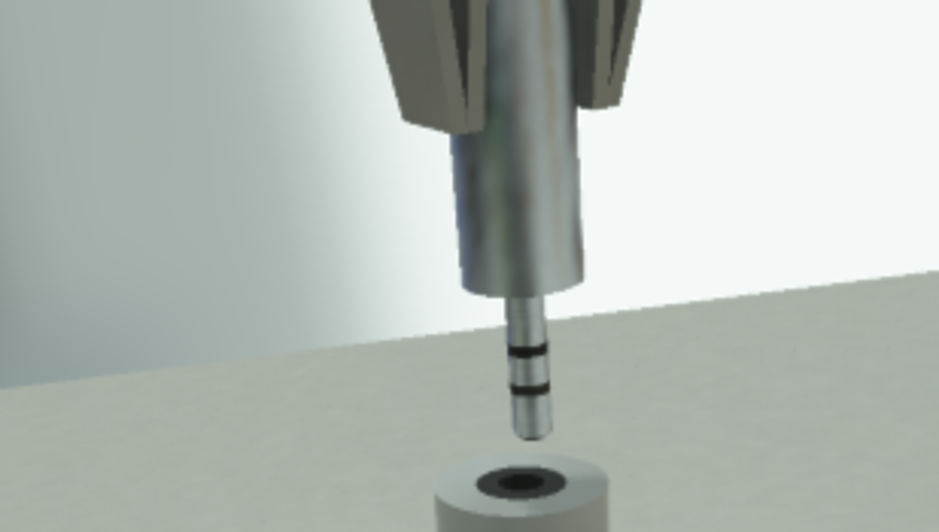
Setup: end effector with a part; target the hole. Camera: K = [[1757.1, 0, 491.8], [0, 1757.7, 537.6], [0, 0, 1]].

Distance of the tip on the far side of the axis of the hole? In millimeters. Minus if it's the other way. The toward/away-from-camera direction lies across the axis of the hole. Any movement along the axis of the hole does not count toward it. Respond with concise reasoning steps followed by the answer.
Tip at x=533, y=435, hole at x=521, y=482
Gap along the axis ≈ 4.2 mm
Pushed straight in, it lands at x=534, y=480
Its miss has a component of 2.2 px away from the camera
Scale that way ≈ 4.12 px/mm
Offset = 2.2 / 4.12 = 0.5 mm
So: 0.5

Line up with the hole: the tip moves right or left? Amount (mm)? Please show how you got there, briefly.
Tip at x=533, y=435, hole at x=521, y=482
Gap along the axis ≈ 4.2 mm
Pushed straight in, it lands at x=534, y=480
Its miss has a component of 13.4 px right
Scale that way ≈ 11.36 px/mm
Offset = 13.4 / 11.36 = 1.2 mm
So: 1.2 mm left

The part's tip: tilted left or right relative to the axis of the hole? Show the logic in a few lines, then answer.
Tip at x=533, y=435
30 mm back along its center line: x=510, y=86
If it were straight, that would be at x=523, y=84
The difference has a component of 13.0 px left
At about 12.44 px/mm, that's 13.0 / 12.44 = 1.0 mm
Its tail end leans asin(1.0 / 30) = 2° that way, so its tip points right
So: Right
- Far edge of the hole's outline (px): x=521, y=474
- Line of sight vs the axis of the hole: 69°
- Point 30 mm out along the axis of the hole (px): x=510, y=138
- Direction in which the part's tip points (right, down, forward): [0.07, 0.91, 0.41]
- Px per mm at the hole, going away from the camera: 4.1
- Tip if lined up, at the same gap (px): x=519, y=438
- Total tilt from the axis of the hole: 2°
